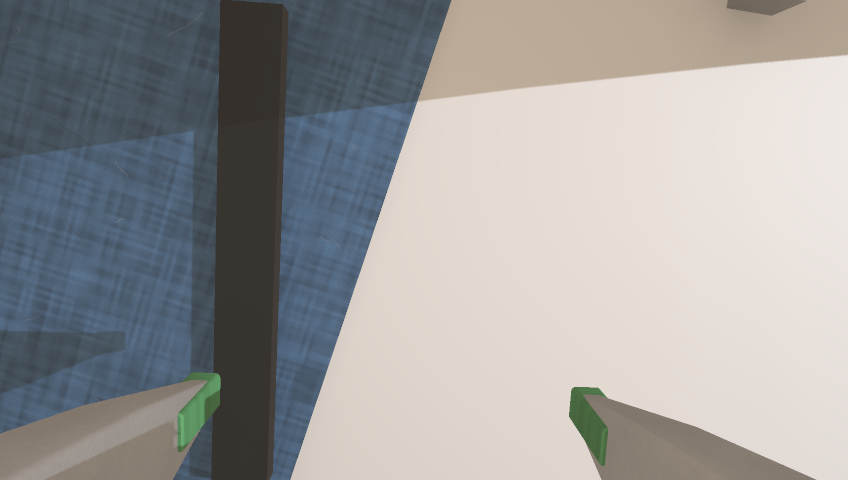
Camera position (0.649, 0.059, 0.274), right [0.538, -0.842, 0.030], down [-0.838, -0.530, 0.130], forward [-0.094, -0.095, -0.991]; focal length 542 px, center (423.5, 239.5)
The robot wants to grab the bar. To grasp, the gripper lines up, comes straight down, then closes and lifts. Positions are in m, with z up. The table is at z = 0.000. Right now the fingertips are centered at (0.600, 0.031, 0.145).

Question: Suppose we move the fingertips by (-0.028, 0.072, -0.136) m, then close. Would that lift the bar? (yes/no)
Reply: yes

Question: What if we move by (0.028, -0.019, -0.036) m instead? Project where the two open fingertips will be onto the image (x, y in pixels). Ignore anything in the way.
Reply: (359, 302) and (634, 314)

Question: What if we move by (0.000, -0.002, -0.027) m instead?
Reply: (255, 356) and (546, 368)
